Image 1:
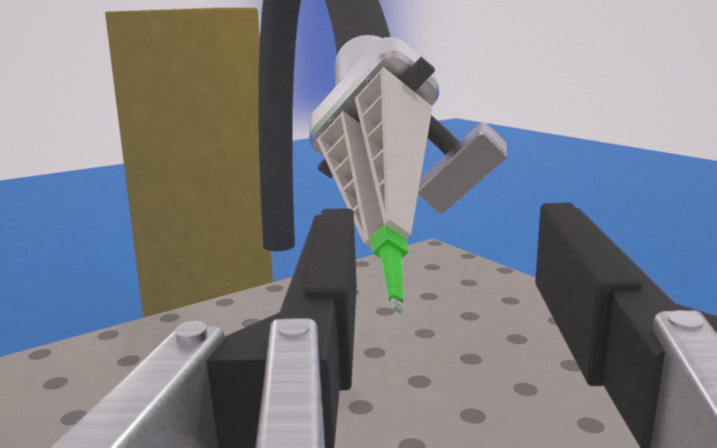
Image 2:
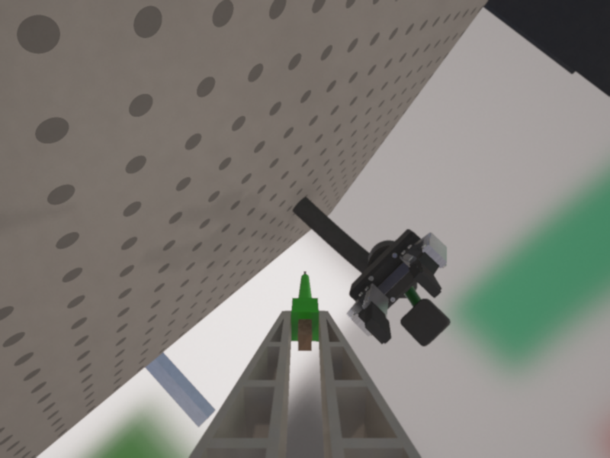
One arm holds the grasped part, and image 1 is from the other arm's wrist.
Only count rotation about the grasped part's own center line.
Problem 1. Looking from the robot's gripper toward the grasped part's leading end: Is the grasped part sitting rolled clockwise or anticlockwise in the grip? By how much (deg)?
0°
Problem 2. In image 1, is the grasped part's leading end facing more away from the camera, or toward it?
Toward
